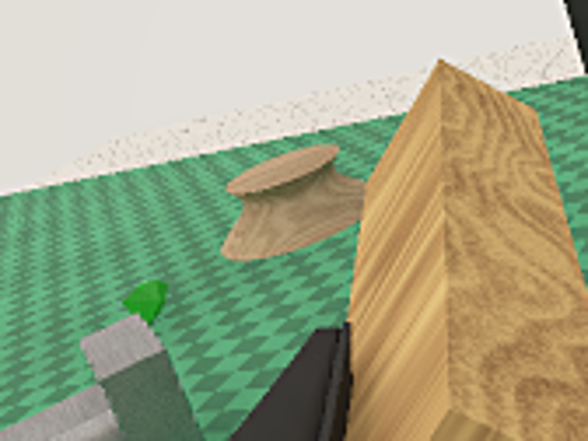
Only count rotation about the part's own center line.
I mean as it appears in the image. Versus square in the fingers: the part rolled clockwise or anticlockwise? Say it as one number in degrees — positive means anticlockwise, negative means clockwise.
-29.4

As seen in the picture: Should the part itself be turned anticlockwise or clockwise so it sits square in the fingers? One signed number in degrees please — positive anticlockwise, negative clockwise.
29.4

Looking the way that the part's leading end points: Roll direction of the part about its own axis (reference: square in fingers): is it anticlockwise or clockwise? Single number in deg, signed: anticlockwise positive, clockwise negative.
-29.4
